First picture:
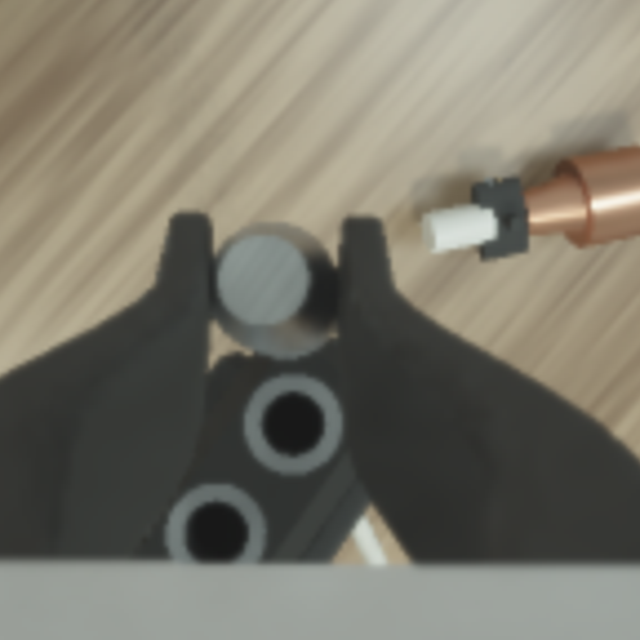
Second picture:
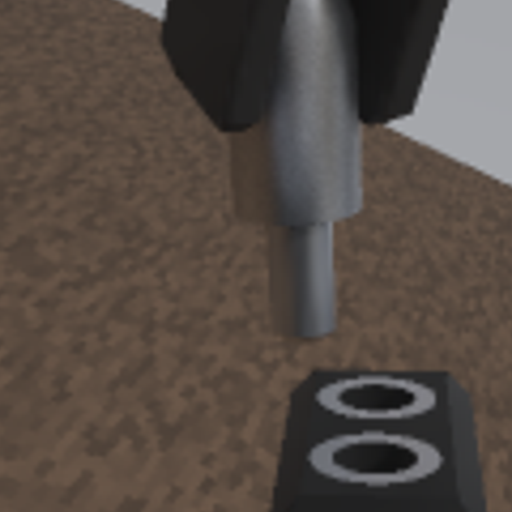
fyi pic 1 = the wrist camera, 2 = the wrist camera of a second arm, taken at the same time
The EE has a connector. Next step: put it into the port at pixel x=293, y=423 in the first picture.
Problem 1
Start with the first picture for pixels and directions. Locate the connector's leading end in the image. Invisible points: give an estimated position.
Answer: x=295, y=305
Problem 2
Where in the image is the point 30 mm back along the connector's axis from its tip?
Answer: x=266, y=282
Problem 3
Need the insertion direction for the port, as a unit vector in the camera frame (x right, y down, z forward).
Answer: [-0.01, 0.15, 0.99]
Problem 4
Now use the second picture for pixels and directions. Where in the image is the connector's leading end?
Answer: x=304, y=336
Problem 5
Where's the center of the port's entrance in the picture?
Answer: x=376, y=398
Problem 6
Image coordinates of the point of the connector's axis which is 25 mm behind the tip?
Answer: x=288, y=30
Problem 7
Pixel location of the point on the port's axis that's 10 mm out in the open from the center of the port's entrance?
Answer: x=379, y=275
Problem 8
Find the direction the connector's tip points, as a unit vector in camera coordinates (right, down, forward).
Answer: [0.03, 0.90, 0.44]
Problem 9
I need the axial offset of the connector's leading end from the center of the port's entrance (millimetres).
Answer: 2.1 mm
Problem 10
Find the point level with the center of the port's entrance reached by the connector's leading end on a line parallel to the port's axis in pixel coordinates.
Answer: x=304, y=359
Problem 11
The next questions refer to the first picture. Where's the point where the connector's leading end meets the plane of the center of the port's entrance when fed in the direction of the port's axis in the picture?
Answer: x=295, y=307
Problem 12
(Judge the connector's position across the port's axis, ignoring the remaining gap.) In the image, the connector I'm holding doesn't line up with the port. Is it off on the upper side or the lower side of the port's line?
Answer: upper
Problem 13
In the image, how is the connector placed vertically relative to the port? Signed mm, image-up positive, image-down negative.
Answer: +11.3 mm
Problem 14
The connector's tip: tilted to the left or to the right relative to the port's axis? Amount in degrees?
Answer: Right, 3°
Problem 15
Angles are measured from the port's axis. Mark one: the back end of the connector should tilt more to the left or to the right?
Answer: right
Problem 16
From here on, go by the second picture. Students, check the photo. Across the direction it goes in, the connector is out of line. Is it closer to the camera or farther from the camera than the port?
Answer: Farther
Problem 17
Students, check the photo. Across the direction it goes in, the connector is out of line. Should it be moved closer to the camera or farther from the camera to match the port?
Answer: Closer
